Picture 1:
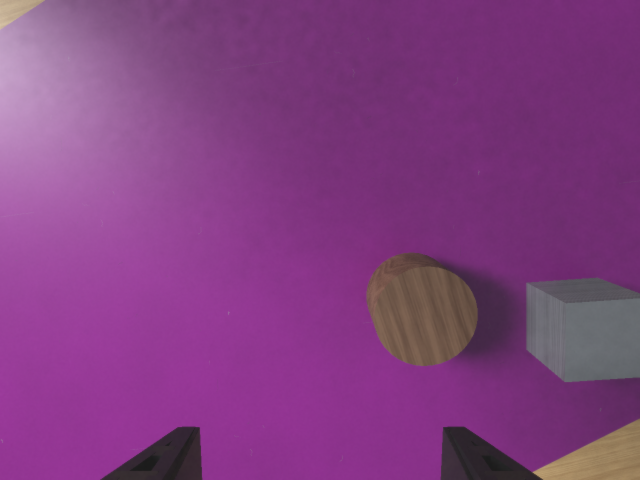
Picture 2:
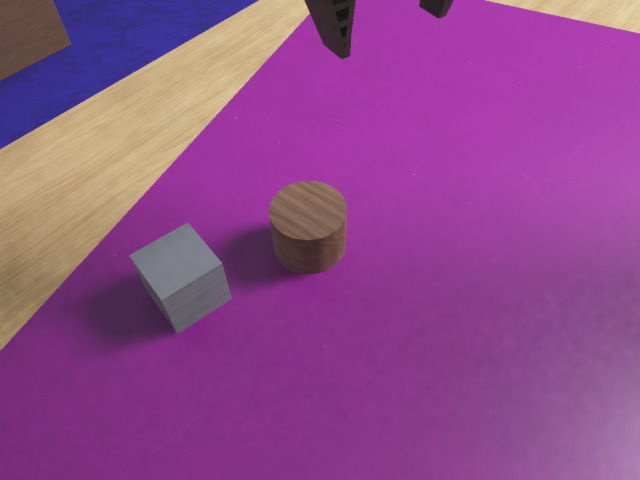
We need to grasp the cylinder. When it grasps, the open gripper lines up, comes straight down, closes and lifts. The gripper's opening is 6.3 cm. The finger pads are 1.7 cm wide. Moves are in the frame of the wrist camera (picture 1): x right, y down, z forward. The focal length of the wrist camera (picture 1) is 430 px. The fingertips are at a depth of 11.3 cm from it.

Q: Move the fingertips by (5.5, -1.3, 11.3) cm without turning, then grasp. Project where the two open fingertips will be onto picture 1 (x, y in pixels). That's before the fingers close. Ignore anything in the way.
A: (365, 324) and (486, 324)

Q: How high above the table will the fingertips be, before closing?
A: 4.6 cm

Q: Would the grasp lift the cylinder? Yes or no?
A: No

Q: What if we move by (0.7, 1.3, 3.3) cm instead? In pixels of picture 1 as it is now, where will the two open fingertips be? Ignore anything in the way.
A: (249, 445) and (435, 445)

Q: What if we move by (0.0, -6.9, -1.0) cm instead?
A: (190, 187) and (453, 187)

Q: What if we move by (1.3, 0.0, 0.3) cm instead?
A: (252, 450) and (485, 450)

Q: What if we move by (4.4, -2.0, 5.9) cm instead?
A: (351, 331) and (509, 331)
